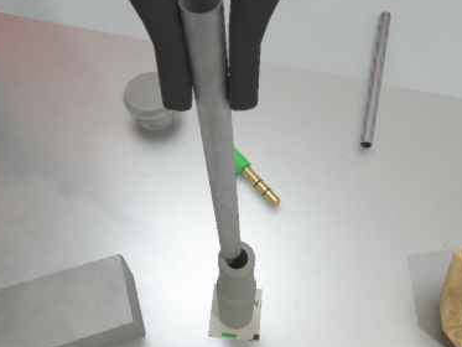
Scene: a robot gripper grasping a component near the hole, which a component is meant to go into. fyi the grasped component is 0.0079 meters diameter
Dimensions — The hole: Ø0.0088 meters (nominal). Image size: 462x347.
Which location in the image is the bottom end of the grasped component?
[230, 248]

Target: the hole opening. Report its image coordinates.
[236, 257]

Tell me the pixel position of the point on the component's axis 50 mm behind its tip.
[223, 186]

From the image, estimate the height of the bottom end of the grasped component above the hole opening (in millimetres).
5 mm

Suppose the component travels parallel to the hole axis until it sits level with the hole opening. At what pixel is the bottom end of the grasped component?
[230, 253]

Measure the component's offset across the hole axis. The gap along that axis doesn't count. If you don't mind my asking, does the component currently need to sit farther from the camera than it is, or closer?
closer

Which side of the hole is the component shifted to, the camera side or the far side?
The far side, 2 mm.

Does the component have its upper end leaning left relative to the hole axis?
Yes

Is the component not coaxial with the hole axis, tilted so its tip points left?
No
